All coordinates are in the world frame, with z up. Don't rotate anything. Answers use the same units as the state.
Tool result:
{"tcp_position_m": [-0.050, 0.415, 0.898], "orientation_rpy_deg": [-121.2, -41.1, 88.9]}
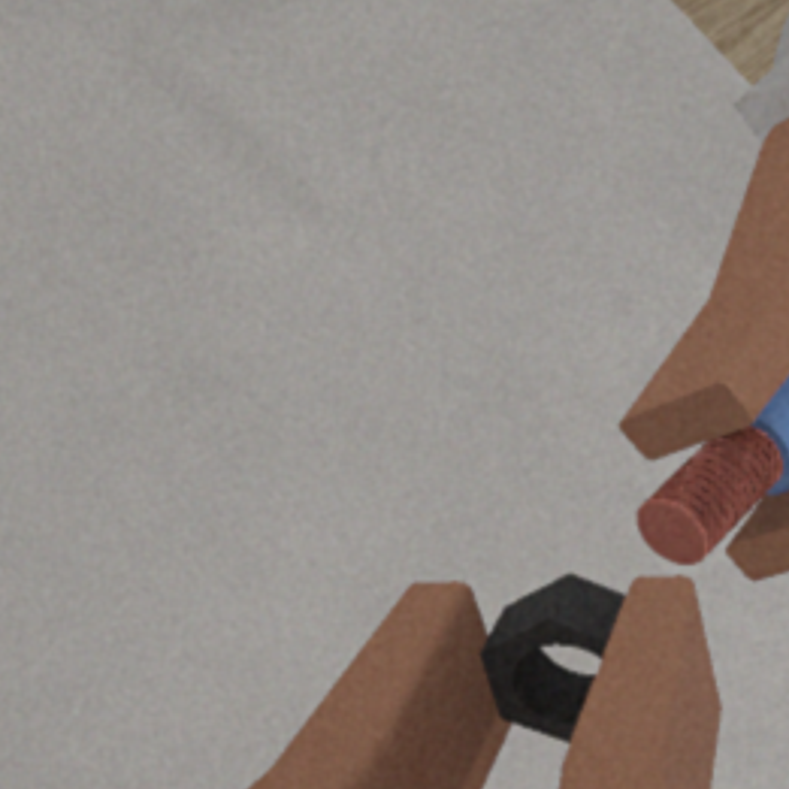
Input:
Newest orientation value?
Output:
[-121.2, -41.1, 88.9]
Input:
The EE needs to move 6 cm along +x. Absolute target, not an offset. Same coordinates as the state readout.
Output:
[0.010, 0.415, 0.898]
